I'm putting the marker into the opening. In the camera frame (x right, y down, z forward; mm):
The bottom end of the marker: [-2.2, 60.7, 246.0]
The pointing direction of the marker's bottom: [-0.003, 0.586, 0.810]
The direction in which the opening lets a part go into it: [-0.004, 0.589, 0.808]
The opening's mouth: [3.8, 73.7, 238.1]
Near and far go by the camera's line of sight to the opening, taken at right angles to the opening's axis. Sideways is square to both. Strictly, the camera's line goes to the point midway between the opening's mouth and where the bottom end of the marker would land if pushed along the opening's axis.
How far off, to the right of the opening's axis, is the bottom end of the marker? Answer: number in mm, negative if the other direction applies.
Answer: -6.3

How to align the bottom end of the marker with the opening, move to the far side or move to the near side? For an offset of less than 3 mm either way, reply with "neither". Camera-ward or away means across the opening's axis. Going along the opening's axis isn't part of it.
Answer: Near side

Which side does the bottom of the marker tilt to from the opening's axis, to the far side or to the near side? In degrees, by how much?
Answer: 0°
